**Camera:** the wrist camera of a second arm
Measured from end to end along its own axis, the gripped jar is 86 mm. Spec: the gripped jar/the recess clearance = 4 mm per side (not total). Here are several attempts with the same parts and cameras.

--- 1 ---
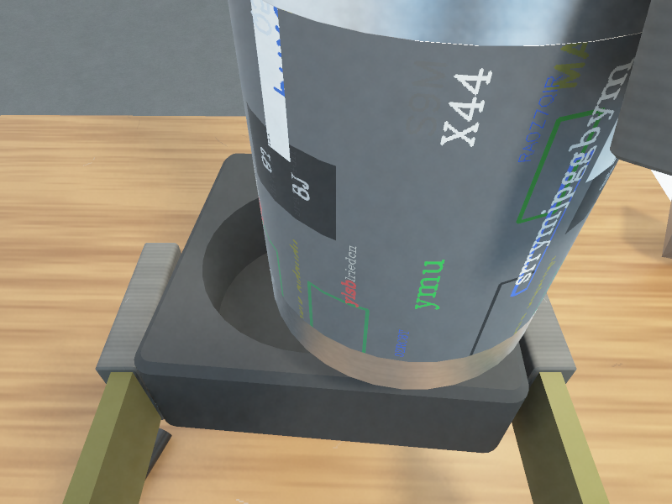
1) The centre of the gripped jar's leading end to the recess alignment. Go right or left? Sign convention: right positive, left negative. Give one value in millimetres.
-18.2
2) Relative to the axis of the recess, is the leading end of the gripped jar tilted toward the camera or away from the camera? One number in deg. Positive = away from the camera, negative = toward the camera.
3

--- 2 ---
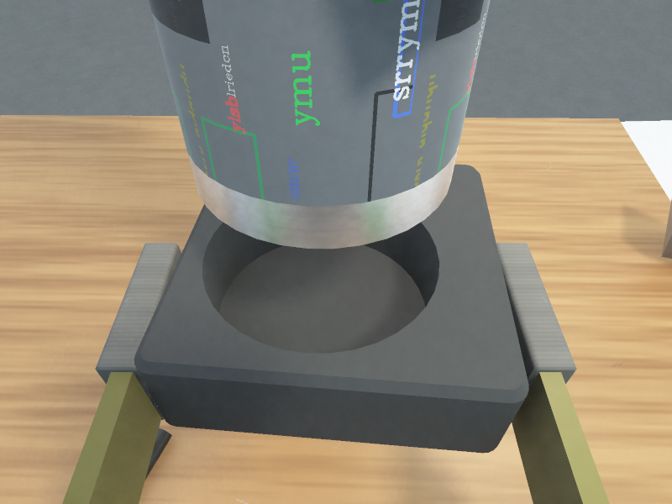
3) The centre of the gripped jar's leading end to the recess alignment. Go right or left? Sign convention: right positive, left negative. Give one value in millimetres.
-1.0
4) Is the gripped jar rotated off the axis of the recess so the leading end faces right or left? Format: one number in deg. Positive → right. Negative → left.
0
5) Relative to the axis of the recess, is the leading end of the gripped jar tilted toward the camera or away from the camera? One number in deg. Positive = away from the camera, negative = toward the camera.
0

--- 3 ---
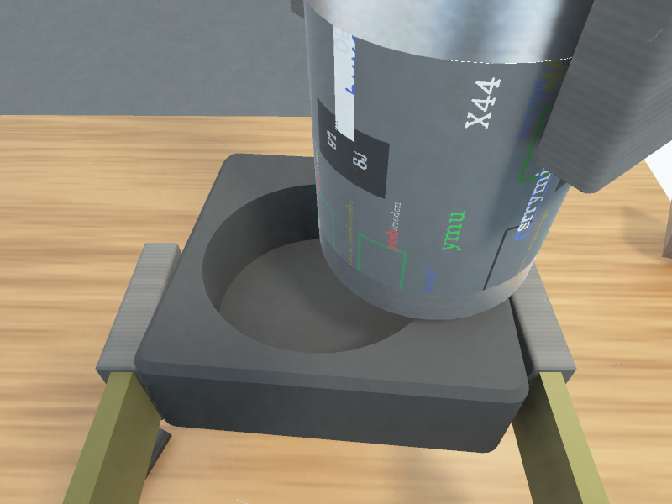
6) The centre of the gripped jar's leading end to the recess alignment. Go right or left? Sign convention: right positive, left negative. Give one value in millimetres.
-25.5
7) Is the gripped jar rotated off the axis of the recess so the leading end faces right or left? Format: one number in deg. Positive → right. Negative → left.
1
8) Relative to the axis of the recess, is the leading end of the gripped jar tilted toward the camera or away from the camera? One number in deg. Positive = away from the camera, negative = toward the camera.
5

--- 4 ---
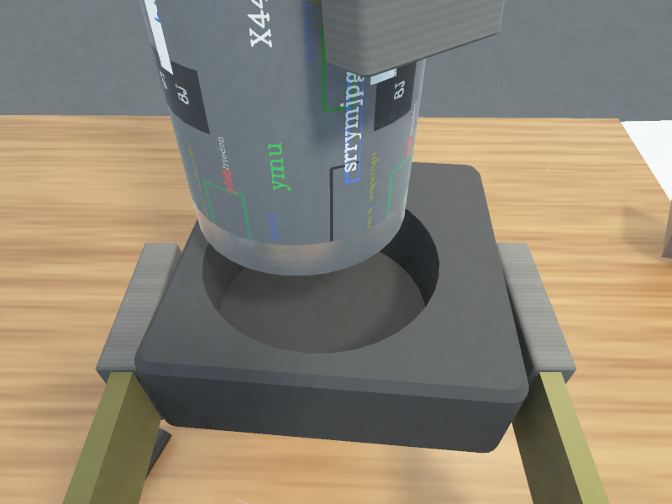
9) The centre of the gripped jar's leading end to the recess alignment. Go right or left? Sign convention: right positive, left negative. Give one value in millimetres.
4.2
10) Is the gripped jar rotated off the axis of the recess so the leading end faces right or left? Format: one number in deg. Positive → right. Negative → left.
0
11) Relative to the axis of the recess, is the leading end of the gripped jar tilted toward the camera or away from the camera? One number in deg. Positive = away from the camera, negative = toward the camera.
0

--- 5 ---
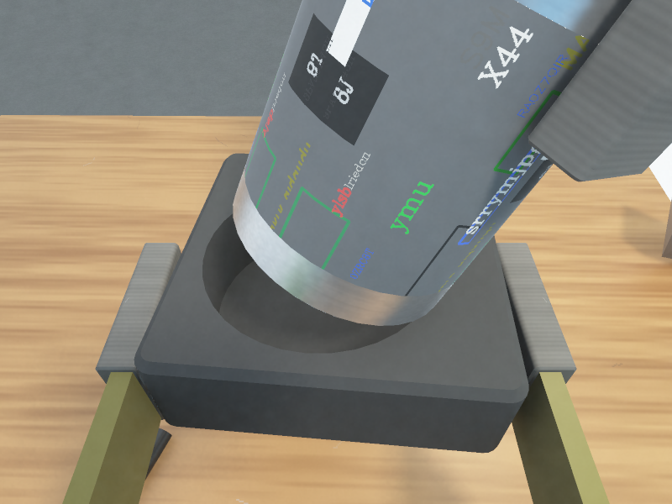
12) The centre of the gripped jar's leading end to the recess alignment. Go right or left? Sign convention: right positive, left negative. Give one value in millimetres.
-4.7
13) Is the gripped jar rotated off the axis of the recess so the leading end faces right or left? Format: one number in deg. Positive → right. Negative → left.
-23
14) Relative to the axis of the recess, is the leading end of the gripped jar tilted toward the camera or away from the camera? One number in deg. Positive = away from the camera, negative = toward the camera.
-4
